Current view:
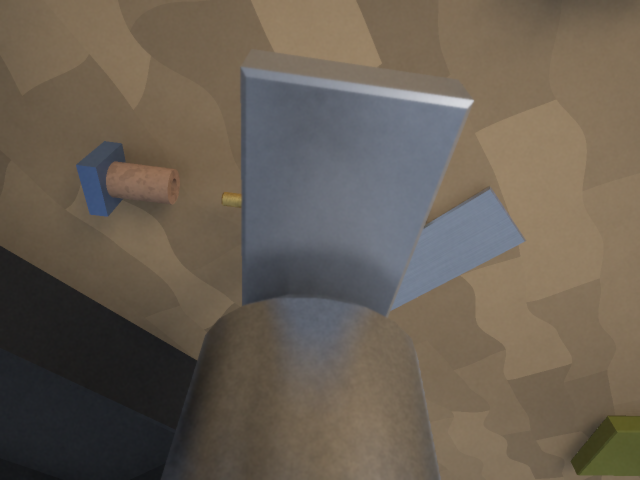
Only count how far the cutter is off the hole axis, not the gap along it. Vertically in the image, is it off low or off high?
Low

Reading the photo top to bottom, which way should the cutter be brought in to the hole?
Toward the top

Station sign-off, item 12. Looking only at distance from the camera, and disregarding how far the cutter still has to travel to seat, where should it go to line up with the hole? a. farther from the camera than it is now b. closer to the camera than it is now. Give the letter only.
a

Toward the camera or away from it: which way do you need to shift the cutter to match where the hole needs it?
Away

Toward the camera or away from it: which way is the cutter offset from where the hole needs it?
Toward
